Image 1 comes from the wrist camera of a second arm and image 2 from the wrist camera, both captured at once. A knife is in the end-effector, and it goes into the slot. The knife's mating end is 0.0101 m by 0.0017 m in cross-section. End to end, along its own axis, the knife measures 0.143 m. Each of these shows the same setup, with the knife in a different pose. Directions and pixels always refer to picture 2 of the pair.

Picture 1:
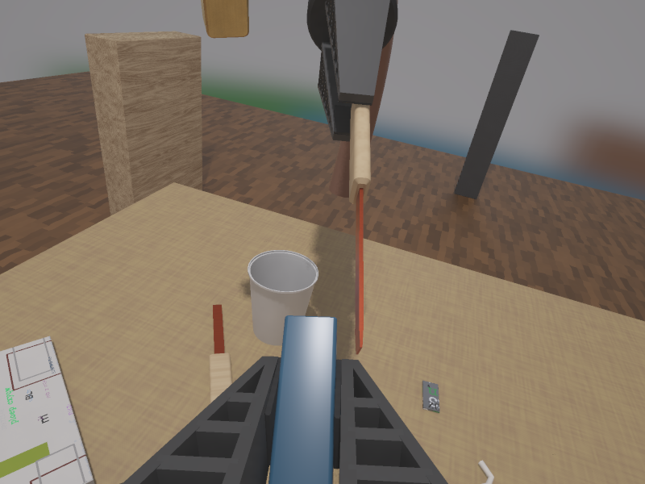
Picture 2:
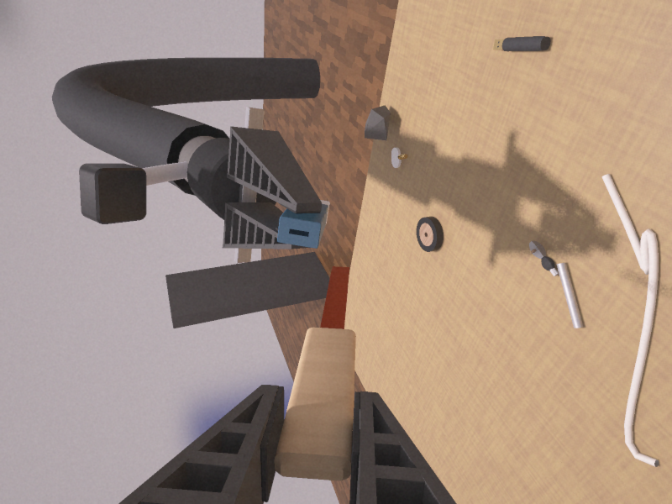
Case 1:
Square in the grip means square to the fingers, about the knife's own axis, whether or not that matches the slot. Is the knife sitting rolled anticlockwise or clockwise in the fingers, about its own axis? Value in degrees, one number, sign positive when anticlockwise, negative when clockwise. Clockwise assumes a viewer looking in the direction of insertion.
0
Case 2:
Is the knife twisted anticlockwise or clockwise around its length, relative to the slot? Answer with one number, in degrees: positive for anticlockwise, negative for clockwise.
7
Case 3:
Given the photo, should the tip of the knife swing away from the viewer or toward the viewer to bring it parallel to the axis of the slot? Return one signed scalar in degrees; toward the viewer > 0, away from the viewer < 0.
0

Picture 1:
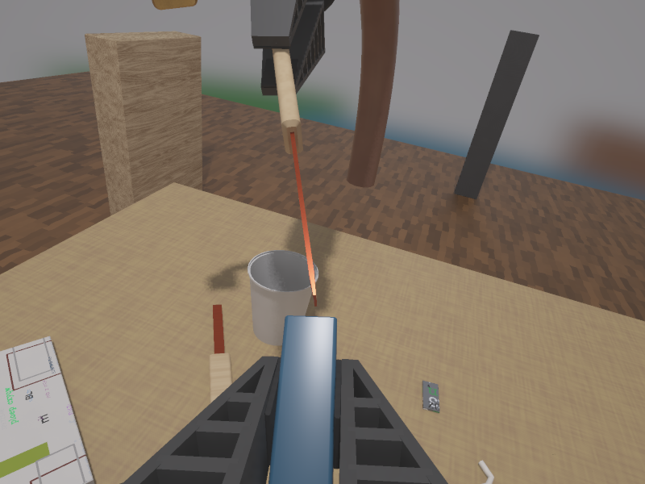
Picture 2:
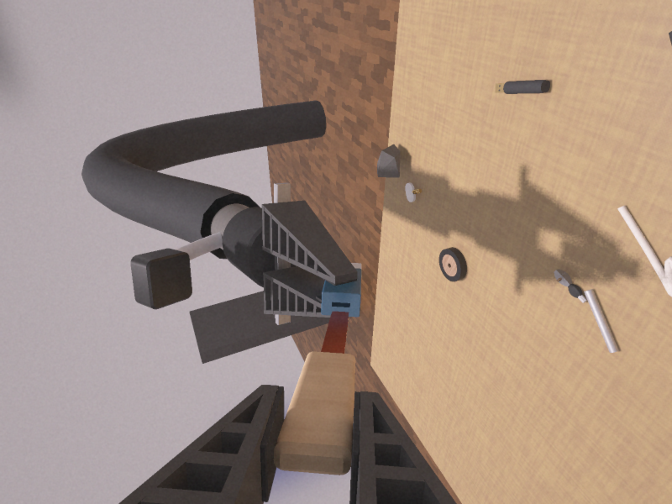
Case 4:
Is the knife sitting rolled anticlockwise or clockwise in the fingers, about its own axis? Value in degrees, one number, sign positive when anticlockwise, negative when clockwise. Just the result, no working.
0
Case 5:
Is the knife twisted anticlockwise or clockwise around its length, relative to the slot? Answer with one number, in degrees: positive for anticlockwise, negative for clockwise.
0
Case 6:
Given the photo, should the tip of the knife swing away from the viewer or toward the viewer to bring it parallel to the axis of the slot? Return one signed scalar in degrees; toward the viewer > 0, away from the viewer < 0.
10

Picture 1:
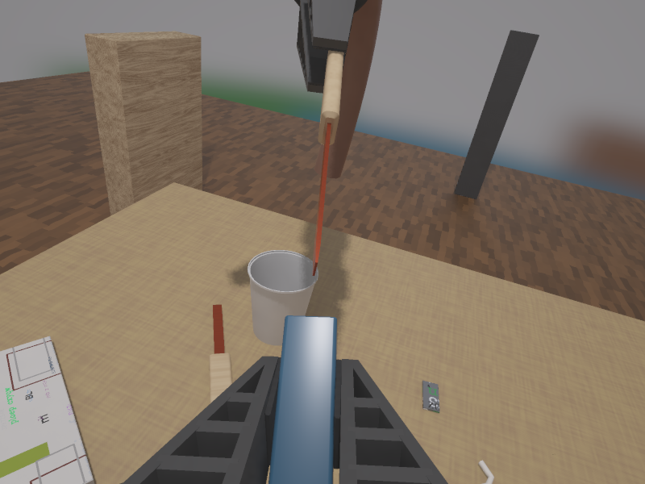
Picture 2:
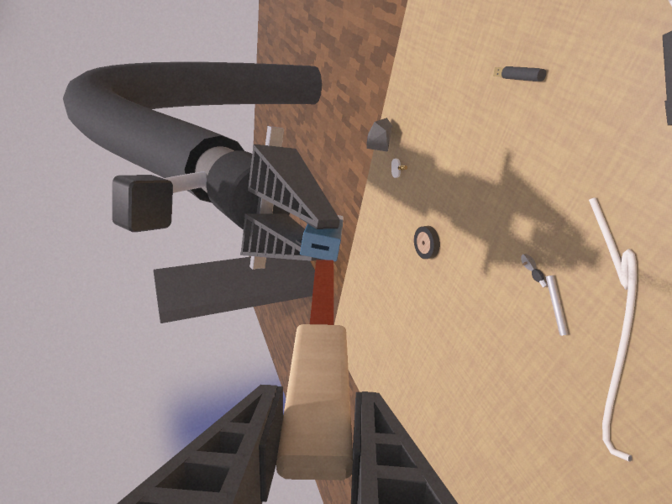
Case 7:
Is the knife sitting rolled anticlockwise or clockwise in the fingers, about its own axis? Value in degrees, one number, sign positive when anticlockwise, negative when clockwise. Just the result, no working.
0
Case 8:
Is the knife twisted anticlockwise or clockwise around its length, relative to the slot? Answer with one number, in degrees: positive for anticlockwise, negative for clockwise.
9
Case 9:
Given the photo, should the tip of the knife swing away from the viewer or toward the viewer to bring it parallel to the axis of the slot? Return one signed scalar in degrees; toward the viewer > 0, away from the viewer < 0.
-1
